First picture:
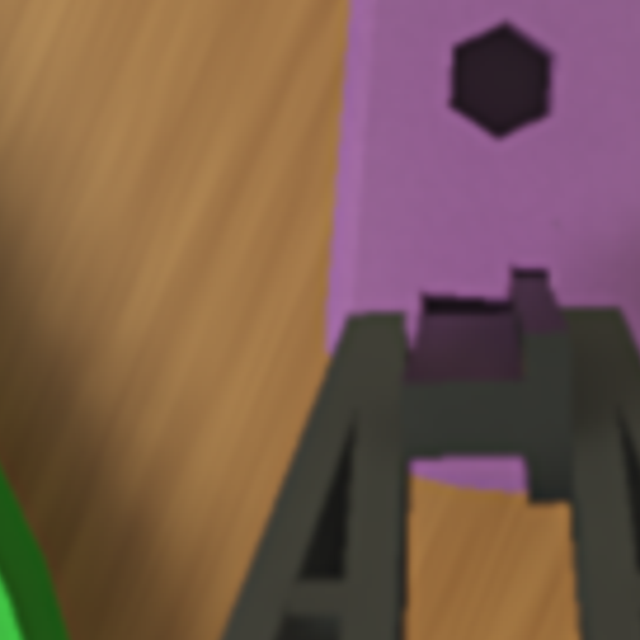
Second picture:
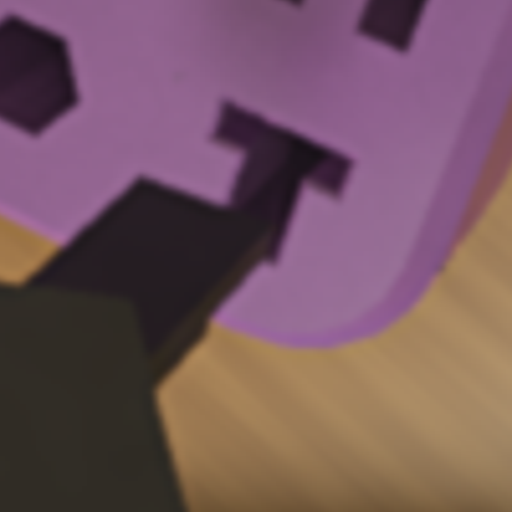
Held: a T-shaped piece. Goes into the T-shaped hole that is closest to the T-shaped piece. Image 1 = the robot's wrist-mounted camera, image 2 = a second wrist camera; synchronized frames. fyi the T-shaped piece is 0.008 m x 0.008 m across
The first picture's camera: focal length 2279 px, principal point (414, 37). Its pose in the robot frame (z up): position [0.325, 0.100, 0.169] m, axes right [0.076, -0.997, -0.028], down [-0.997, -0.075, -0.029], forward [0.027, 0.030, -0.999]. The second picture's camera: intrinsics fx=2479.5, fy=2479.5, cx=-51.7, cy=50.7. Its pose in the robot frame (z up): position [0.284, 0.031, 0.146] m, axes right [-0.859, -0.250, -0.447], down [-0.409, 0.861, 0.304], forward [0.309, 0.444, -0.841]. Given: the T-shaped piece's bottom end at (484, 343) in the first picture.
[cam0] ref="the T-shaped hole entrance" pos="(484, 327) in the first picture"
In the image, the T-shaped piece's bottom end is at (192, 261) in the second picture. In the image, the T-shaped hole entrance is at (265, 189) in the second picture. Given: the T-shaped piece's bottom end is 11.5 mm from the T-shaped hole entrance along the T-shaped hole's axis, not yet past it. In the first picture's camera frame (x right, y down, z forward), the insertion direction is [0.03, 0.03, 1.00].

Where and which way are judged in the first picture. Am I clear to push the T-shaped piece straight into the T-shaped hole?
No. Turn the T-shaped piece 6° clockwise, as seen from its back end. Then push it straight in.
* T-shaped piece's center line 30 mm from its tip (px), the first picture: (486, 409)
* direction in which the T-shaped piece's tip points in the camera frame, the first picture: [0.03, 0.03, 1.00]
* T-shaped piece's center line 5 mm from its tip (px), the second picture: (158, 296)
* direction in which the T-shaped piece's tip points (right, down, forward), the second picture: [0.45, -0.30, 0.84]
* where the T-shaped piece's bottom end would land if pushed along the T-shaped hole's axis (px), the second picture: (263, 188)
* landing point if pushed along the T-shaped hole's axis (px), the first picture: (484, 325)
